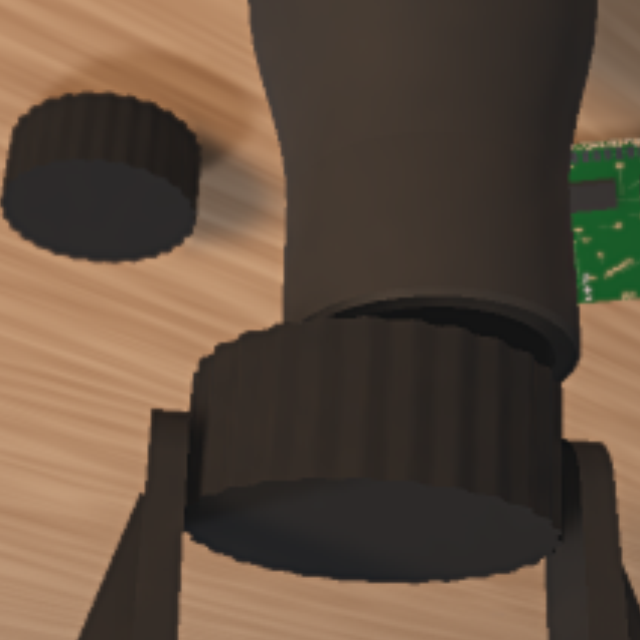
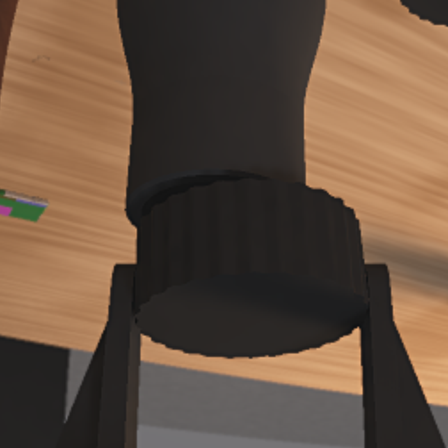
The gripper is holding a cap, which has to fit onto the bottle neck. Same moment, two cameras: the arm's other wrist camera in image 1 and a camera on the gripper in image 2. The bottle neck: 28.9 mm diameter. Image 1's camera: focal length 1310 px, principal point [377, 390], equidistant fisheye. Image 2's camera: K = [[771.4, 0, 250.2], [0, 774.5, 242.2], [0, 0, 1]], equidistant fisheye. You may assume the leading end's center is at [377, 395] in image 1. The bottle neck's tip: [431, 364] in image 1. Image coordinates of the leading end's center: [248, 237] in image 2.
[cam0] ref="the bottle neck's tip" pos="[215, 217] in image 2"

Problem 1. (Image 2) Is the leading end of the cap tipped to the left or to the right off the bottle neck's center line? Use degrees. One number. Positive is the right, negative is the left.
-2

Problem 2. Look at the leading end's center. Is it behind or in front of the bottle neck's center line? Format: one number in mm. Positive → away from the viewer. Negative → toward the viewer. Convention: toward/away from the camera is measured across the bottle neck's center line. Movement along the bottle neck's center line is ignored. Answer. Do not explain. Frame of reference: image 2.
-0.5

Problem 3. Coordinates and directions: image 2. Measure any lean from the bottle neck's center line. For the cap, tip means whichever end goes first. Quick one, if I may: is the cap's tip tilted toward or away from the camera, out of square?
Away

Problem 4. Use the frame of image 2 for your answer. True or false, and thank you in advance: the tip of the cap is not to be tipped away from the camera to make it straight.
True

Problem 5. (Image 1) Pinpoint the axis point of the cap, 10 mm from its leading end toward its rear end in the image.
[372, 496]

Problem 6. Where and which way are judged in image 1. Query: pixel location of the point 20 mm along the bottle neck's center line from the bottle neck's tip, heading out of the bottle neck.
[434, 564]

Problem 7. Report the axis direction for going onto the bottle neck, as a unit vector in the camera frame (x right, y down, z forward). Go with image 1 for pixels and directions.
[0.00, -0.91, 0.41]

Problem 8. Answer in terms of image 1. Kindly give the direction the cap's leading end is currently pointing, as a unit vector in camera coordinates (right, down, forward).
[0.05, -0.93, 0.38]

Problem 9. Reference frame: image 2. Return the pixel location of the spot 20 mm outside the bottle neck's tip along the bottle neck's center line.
[213, 339]

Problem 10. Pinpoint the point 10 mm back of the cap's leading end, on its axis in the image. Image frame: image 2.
[251, 296]

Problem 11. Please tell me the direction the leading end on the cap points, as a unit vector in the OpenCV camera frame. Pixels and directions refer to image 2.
[-0.04, -0.89, 0.45]

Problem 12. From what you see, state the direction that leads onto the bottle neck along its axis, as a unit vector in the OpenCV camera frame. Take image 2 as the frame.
[0.00, -0.91, 0.41]

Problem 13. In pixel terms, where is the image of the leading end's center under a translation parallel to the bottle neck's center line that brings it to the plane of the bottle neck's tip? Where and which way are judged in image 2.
[248, 216]

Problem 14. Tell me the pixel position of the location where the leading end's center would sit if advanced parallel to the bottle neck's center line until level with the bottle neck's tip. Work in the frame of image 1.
[377, 361]
